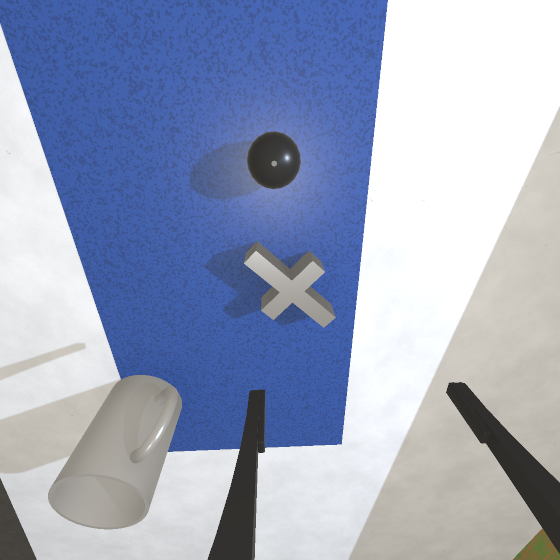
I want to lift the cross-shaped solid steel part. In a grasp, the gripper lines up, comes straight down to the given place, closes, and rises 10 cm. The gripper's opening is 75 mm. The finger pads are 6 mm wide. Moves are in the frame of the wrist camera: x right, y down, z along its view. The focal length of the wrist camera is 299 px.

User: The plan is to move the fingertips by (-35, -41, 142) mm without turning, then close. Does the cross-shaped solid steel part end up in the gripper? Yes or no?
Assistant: Yes

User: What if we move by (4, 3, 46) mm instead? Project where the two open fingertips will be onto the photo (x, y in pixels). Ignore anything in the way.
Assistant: (276, 367) and (408, 362)

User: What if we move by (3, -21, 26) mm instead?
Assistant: (274, 332) and (424, 326)

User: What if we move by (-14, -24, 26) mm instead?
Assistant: (238, 325) and (389, 320)

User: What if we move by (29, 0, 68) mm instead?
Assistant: (316, 353) and (433, 349)

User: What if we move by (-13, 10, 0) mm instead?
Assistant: (233, 418) and (415, 411)

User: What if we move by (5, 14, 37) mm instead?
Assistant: (278, 393) and (418, 388)

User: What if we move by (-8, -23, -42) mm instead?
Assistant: (228, 368) and (503, 358)

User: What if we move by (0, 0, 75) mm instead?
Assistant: (270, 350) and (383, 346)
